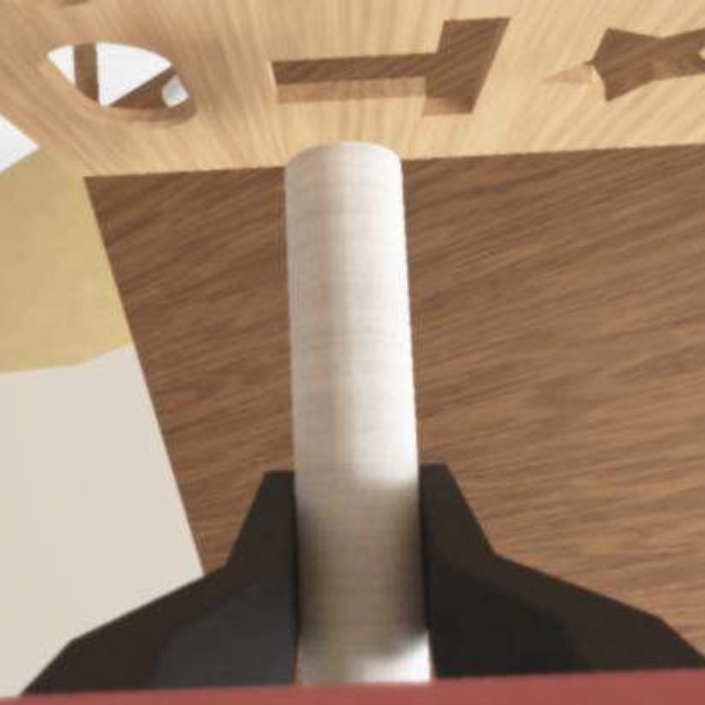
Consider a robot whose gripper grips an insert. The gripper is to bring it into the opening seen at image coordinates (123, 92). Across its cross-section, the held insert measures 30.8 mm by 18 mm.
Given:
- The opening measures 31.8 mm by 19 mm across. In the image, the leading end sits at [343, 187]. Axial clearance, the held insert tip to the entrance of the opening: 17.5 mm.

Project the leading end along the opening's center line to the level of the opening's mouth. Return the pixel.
[338, 80]
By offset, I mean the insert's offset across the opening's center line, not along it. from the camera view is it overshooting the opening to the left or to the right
to the right
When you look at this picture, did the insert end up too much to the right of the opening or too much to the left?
right
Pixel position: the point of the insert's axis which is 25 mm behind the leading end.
[349, 336]
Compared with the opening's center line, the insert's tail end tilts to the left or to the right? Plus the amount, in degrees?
1° left
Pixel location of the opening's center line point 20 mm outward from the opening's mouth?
[130, 214]
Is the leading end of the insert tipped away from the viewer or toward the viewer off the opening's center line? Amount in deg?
8° away
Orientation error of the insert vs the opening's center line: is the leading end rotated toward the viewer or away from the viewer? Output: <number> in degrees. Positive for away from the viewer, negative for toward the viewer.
8
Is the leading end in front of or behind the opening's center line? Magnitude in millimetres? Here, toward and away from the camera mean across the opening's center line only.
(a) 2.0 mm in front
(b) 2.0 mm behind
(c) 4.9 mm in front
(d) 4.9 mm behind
c
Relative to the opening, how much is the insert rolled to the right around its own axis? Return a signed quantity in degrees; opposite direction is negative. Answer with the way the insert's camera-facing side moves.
0
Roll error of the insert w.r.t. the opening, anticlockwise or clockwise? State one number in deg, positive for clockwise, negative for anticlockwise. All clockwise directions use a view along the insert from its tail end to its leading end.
0
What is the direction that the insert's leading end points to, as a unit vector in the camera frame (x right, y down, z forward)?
[-0.04, -0.99, 0.14]
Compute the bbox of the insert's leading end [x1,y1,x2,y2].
[285, 141, 399, 223]
